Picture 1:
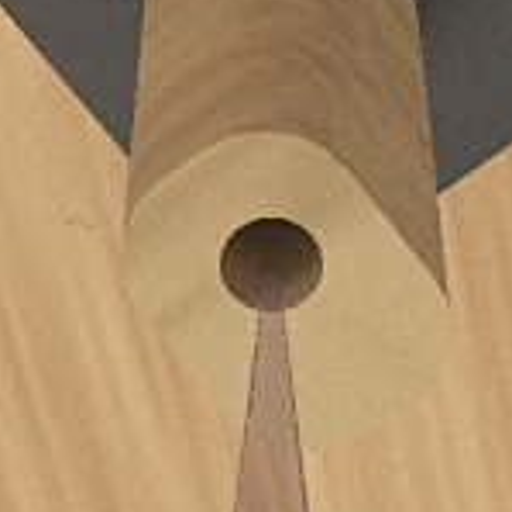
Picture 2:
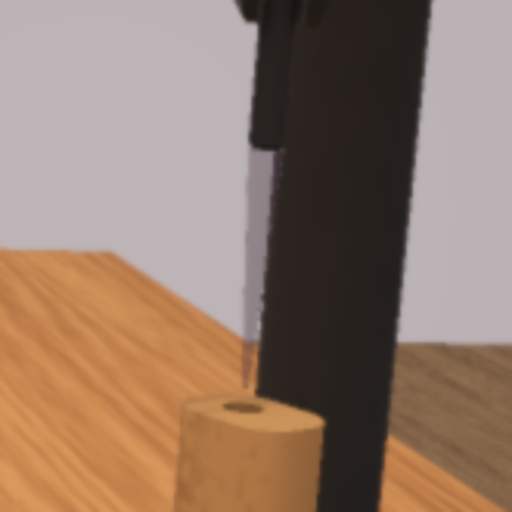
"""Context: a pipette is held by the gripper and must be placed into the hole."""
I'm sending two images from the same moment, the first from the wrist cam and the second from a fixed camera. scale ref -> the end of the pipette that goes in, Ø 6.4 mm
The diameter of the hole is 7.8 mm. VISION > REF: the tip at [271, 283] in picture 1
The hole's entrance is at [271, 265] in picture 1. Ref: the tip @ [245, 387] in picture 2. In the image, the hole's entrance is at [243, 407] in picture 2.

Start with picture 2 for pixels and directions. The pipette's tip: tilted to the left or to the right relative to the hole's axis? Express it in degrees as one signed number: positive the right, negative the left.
0
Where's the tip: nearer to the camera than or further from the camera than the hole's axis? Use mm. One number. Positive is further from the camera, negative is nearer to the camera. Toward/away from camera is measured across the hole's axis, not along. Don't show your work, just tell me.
0.5
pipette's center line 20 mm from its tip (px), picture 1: [271, 422]
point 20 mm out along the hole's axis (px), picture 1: [271, 400]
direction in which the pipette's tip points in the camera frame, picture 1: [0.00, -0.64, 0.77]
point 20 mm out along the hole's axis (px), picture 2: [252, 302]
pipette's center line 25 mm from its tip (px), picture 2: [256, 254]
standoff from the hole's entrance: 3.8 mm
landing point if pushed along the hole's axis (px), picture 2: [243, 407]
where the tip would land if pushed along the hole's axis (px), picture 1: [271, 259]
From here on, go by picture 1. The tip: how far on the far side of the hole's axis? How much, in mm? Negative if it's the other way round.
-0.5
